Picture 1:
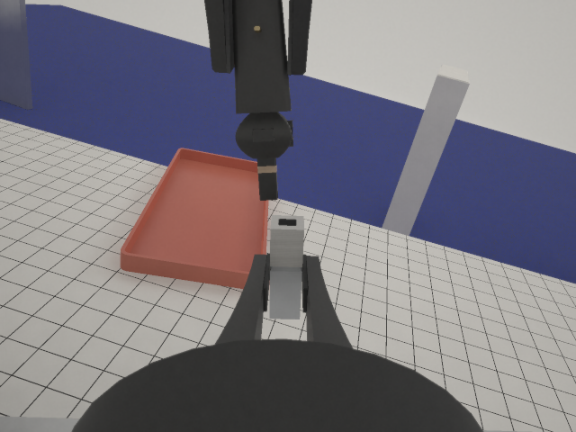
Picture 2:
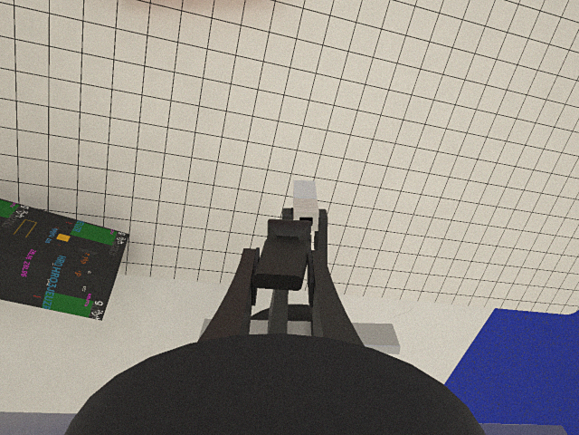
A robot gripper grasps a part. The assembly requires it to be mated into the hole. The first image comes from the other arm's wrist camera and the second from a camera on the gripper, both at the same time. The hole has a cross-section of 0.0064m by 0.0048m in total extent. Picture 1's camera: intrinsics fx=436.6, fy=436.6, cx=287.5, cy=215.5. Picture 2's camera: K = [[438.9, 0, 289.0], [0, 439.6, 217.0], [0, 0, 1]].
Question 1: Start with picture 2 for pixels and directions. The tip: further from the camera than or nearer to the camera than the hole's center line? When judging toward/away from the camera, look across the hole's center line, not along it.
Nearer
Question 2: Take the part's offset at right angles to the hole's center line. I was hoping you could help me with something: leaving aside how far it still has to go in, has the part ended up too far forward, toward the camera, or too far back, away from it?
forward
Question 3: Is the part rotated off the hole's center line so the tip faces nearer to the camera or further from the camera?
Further
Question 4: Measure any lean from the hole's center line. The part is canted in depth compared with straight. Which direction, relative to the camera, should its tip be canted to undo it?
Toward the camera
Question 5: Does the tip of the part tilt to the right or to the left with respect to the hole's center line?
Right
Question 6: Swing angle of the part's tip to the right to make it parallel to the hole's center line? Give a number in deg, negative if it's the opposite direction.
-3
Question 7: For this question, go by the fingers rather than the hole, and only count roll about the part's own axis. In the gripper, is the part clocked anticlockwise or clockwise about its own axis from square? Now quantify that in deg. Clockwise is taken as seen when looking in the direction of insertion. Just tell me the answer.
Clockwise, 1°
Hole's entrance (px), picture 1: (287, 222)
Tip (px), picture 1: (269, 198)
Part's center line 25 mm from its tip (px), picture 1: (264, 124)
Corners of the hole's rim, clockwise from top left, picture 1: (278, 218), (296, 219), (296, 225), (278, 225)
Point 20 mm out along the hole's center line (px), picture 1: (289, 169)
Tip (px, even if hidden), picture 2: (292, 228)
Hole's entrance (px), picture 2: (306, 221)
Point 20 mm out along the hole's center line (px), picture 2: (307, 242)
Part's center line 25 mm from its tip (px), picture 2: (288, 243)
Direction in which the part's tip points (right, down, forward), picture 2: [0.07, -0.22, 0.97]
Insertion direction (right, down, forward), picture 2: [0.00, -0.44, 0.90]
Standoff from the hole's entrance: 8.5 mm
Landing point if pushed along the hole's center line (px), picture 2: (292, 219)
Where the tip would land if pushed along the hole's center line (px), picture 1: (268, 220)
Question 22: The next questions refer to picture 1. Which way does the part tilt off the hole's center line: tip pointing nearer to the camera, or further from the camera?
Nearer
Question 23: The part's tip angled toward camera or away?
toward
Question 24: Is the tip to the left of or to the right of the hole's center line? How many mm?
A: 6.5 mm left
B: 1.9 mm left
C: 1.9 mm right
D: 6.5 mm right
A
